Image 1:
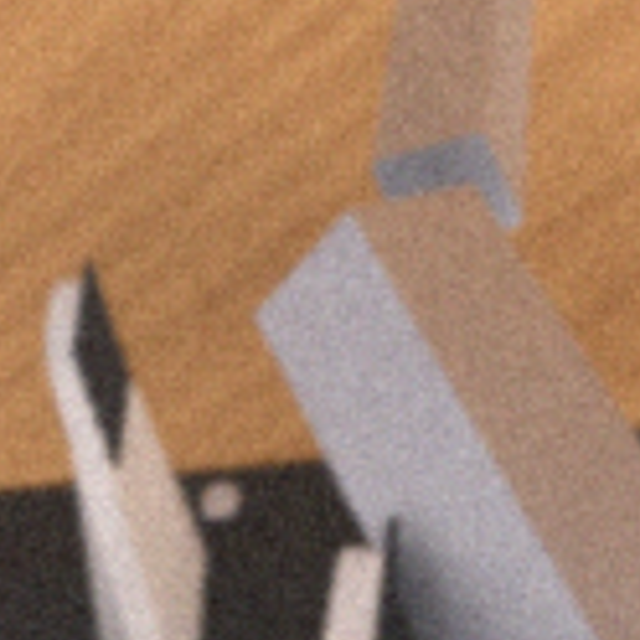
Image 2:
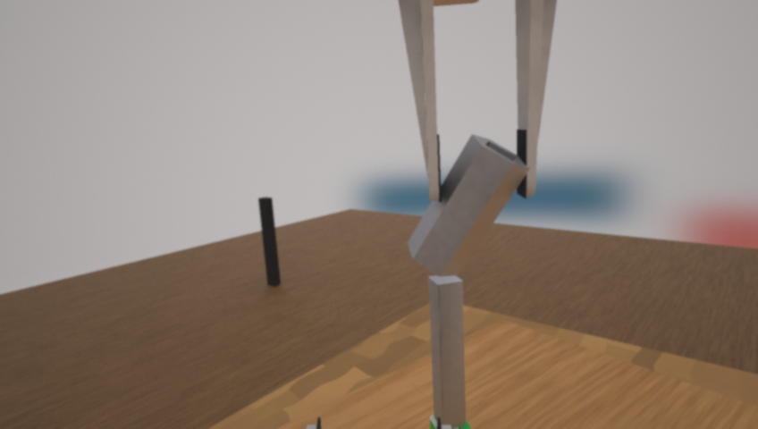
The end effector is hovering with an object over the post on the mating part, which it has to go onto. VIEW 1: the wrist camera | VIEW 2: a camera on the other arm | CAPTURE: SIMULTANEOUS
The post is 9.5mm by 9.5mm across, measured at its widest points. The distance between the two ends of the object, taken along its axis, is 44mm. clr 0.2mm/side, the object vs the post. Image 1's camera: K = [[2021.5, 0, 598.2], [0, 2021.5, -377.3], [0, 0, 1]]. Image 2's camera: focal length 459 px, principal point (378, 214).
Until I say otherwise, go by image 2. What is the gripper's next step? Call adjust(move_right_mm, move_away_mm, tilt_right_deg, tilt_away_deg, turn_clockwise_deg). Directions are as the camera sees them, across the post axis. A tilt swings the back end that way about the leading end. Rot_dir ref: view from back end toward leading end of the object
adjust(4.4, 1.8, -31, 12, -34)

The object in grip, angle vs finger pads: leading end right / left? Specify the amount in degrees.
Left, 30°
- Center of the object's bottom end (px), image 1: (380, 280)
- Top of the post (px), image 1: (447, 194)
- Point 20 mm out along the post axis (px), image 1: (427, 388)
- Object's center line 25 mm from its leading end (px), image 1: (543, 565)
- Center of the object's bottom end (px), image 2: (432, 259)
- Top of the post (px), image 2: (445, 278)
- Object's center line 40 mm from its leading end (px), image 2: (493, 162)
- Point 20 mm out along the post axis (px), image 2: (443, 223)
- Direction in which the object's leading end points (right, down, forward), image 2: [-0.44, 0.81, 0.39]
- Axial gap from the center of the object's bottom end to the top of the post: 8 mm
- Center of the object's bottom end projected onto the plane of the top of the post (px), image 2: (432, 280)
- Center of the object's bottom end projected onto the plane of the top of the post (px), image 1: (390, 209)

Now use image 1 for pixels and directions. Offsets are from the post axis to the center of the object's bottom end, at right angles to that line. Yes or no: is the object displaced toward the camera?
No

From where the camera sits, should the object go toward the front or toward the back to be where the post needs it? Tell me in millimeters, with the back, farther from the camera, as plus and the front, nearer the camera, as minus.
-2 mm
